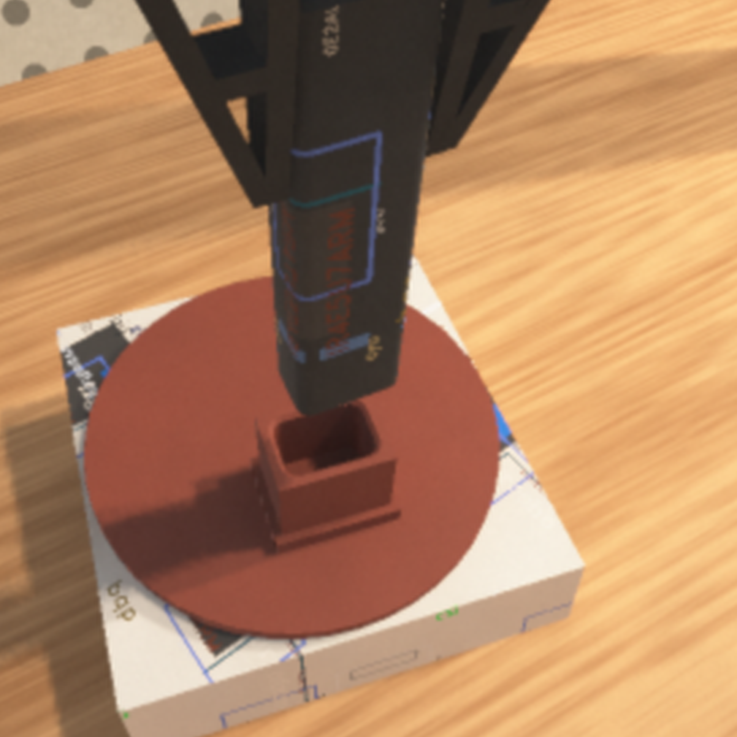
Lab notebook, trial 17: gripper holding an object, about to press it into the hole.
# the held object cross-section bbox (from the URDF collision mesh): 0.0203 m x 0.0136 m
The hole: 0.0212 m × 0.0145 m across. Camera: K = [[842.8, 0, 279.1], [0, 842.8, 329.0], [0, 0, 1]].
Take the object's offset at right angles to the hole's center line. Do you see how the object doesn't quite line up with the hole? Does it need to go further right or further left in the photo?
It needs to go further left.

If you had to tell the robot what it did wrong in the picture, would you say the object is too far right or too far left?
I'd say it's too far right.

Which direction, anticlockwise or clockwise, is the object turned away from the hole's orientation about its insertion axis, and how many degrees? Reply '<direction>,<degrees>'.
anticlockwise,5

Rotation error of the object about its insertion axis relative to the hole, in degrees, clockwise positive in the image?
-5

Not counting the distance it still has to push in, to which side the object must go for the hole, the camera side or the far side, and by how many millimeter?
To the far side, 6.2 mm.
